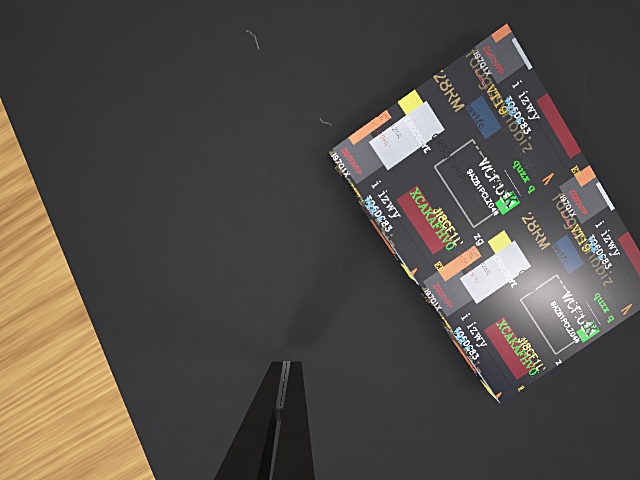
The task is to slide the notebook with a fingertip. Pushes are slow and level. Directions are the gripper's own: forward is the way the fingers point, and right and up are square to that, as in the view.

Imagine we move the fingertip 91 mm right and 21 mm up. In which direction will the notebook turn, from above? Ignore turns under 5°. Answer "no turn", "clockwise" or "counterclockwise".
counterclockwise
